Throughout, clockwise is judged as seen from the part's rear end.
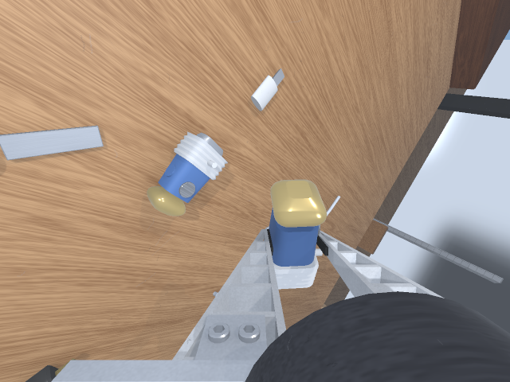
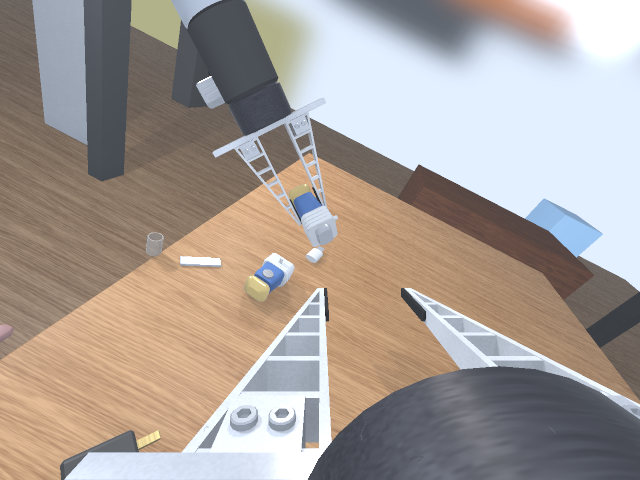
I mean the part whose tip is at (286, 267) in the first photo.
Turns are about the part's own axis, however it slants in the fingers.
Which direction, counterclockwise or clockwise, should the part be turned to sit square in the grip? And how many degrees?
3.1° clockwise
